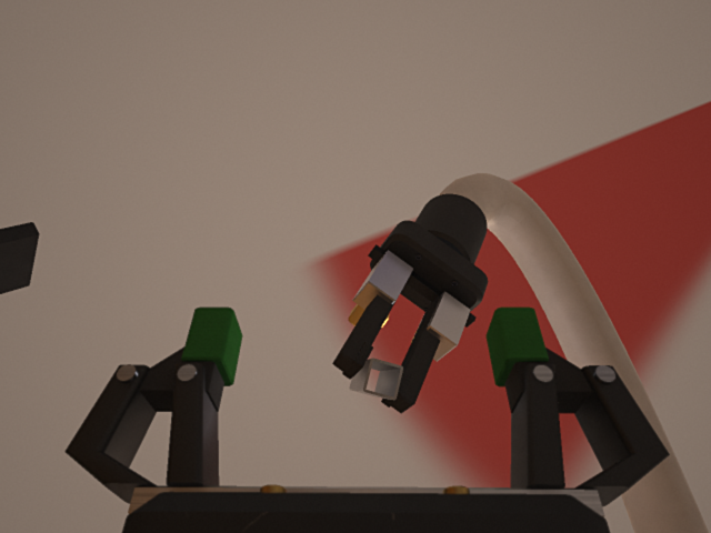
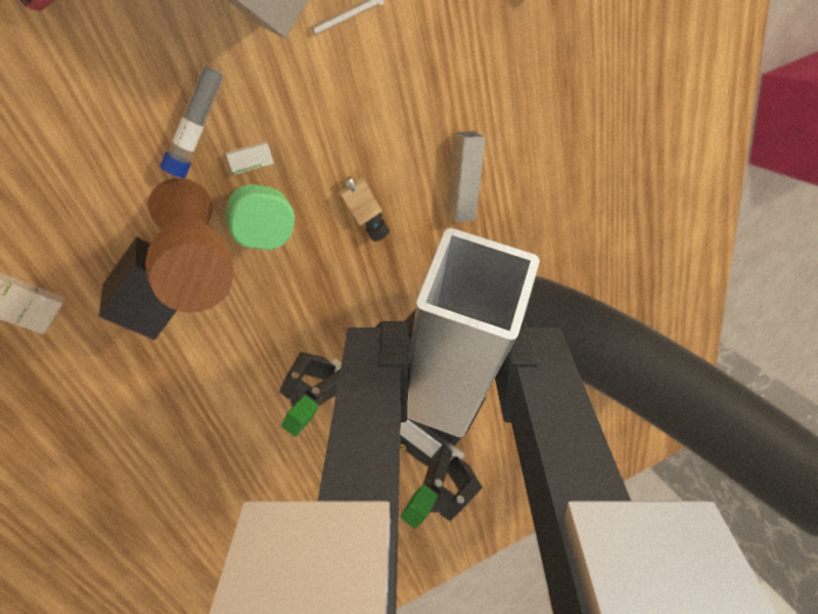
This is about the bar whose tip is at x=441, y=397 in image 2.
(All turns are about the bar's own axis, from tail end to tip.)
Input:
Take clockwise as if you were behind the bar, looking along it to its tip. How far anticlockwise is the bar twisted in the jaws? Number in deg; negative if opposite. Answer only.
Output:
-20
